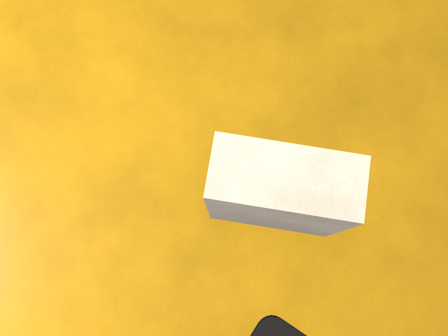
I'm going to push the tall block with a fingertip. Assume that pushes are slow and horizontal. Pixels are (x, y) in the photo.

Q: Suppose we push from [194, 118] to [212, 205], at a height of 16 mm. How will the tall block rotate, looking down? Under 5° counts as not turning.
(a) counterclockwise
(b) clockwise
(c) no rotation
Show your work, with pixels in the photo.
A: In the photo, it goes mostly down.
The center of mass is at [278, 191]. Projected to the push's height, it's at [273, 198].
The push's line passes left of the center of mass.
Pushing down, left of the center of mass, turns it counterclockwise.
Answer: a
